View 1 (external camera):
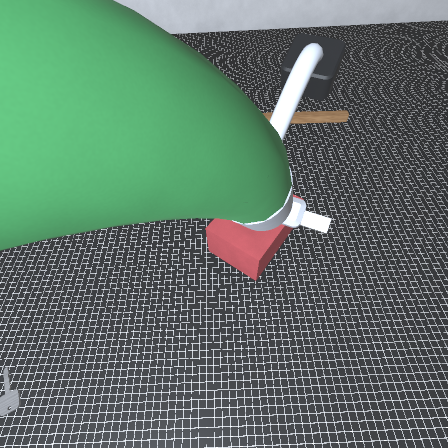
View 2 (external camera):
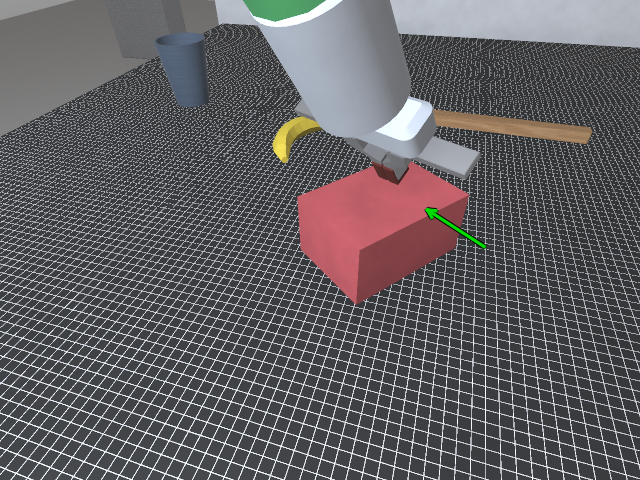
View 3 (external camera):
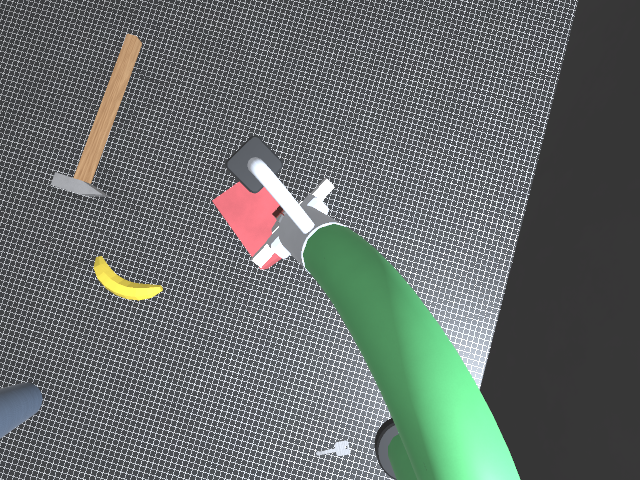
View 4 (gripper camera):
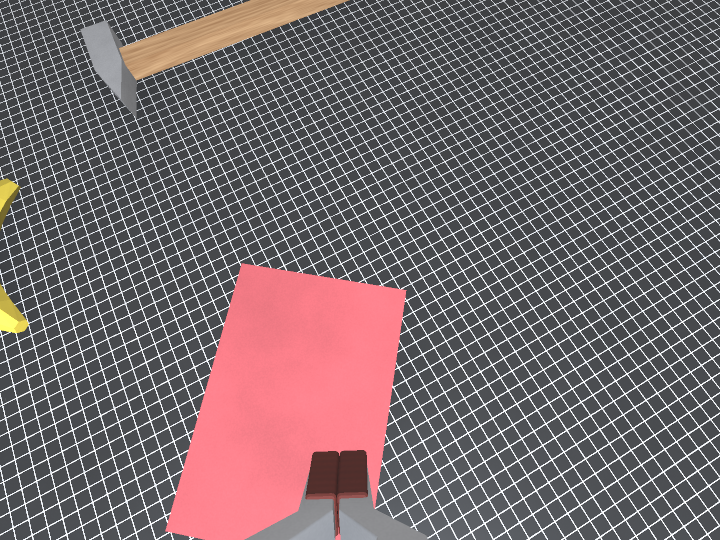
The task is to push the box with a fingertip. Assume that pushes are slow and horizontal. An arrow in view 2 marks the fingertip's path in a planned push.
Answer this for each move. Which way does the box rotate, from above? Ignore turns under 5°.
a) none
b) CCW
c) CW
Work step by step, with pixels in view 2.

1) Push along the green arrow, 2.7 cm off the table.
Center of mass: [380, 223]
Path: [484, 246] to [427, 209]
Looking along the push, its line passes 5.5 cm right of the center of mass.
Pushing on the right turns it counterclockwise.
Answer: b
